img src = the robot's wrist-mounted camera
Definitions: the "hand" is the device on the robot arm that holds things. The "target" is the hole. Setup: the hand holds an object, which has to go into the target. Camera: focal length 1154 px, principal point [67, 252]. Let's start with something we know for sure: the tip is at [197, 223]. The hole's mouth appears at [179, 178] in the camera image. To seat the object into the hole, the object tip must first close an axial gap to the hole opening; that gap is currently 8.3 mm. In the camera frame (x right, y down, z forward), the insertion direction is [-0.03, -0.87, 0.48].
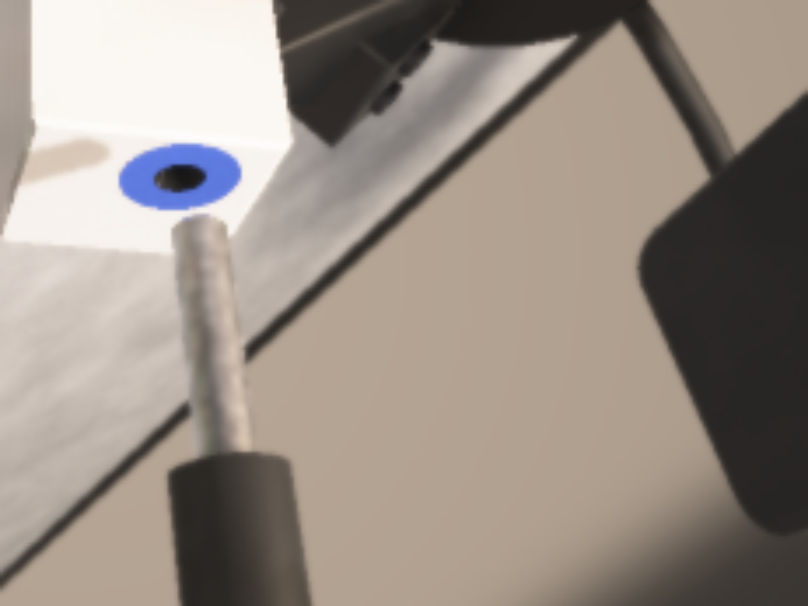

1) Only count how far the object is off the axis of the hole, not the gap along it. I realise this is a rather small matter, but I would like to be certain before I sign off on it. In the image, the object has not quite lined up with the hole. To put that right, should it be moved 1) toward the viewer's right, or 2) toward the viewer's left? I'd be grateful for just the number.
2

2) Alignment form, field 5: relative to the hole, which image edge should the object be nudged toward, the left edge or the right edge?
Left edge

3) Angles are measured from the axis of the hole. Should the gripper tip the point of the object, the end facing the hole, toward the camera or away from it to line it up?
Away from it

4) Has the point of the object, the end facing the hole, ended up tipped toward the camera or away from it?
Toward the camera

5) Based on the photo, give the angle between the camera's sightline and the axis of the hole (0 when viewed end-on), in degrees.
58

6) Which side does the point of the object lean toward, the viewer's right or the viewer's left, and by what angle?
The viewer's left, 2°

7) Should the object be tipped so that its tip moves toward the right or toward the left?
Its tip should move toward the right.

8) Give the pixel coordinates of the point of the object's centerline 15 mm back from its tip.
[223, 426]

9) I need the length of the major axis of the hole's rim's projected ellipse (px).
53

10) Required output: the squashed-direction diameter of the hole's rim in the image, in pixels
28

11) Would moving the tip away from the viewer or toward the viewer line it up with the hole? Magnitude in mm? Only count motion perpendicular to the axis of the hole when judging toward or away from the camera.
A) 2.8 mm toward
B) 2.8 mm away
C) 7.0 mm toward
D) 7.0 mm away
D

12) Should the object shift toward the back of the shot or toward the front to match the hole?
Toward the back

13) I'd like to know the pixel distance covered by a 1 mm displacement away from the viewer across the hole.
6.7

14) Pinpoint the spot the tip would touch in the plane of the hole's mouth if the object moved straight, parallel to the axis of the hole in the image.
[188, 126]

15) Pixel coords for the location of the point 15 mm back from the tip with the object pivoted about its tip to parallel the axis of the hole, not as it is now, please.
[216, 423]

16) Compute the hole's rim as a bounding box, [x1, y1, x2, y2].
[153, 163, 206, 192]

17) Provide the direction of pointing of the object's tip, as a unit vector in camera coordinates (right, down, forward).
[-0.06, -0.89, 0.45]
